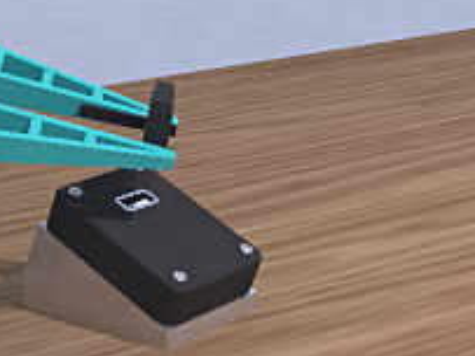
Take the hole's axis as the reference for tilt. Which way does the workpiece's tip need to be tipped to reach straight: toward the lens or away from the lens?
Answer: Toward the lens, by 9°.

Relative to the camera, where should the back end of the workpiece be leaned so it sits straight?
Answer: Away from the camera

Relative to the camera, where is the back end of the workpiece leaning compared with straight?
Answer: Toward the camera

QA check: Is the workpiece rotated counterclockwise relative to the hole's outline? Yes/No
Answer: Yes

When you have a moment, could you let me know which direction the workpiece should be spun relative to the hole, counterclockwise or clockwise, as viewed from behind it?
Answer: Clockwise

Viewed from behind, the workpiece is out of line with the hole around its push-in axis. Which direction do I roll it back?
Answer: Clockwise

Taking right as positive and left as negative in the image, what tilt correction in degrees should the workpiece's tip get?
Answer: -5°
